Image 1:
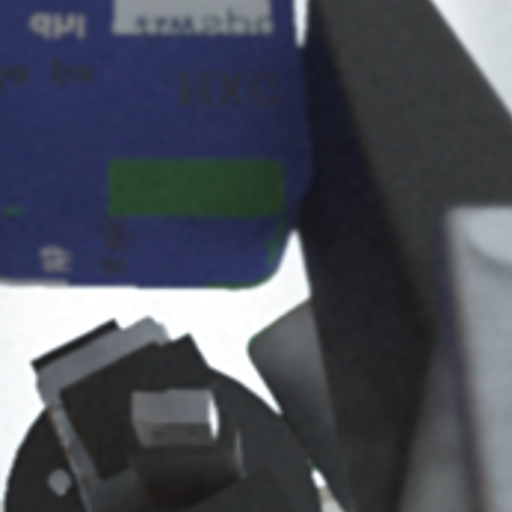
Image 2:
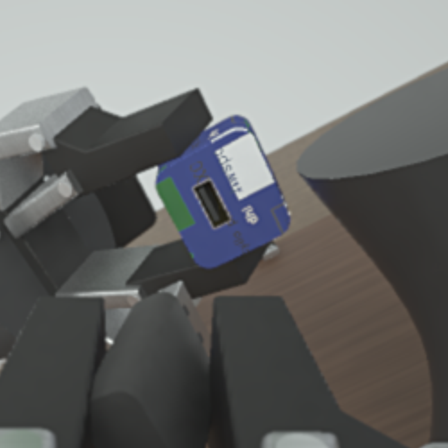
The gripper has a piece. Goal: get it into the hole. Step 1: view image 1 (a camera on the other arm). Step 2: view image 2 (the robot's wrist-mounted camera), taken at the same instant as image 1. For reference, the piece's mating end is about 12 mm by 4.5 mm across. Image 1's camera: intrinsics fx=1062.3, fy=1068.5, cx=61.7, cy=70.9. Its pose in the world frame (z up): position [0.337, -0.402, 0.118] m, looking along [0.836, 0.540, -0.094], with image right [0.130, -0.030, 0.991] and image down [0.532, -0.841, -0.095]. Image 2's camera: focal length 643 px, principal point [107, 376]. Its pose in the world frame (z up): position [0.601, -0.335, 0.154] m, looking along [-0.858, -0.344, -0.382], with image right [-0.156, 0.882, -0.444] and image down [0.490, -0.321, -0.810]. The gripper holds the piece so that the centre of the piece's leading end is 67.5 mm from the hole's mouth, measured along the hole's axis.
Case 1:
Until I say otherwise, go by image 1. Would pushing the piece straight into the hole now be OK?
Not yet. Tilt the piece's tail end 8 deg left and 3 deg farther from the camera, pivoting on its tip. Move the piece 6.0 mm left and 2.7 mm farther from the camera. Then slide it straight in.

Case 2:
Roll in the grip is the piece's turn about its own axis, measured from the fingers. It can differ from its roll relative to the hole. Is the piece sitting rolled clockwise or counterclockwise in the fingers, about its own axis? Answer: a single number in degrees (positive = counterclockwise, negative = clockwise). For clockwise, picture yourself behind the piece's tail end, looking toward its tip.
28
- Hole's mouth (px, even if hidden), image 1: [137, 183]
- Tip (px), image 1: [171, 406]
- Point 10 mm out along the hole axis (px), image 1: [136, 225]
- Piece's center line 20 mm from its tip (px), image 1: [183, 447]
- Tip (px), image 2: [185, 315]
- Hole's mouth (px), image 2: [212, 204]
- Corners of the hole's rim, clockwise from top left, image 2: [193, 188], [210, 179], [230, 220], [214, 228]
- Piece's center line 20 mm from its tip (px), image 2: [167, 369]
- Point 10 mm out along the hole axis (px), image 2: [212, 217]
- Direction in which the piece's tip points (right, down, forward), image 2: [0.24, -0.47, 0.85]
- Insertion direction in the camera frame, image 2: [0.12, -0.55, 0.82]
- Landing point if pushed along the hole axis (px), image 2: [190, 190]
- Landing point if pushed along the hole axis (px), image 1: [197, 214]

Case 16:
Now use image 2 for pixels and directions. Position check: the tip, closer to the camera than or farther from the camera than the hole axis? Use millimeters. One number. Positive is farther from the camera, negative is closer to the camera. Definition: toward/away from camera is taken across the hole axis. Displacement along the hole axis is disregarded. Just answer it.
-3.7

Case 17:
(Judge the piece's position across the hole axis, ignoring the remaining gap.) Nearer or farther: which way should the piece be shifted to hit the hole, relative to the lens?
Farther

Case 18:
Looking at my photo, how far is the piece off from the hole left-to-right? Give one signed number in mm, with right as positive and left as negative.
-5.5 mm
